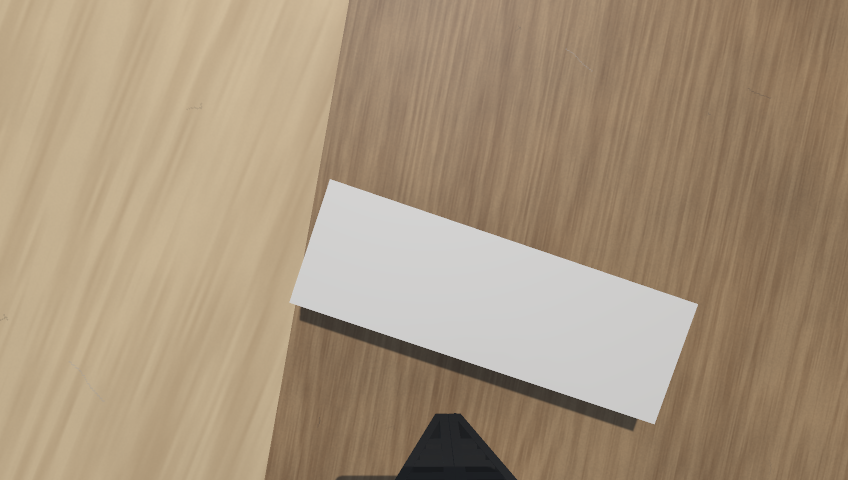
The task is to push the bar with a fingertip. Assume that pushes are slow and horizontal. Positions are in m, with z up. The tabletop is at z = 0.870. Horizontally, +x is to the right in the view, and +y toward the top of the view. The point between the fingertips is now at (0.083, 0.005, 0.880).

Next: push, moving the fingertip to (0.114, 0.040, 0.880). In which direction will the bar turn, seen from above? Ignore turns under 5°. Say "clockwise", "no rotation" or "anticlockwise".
anticlockwise
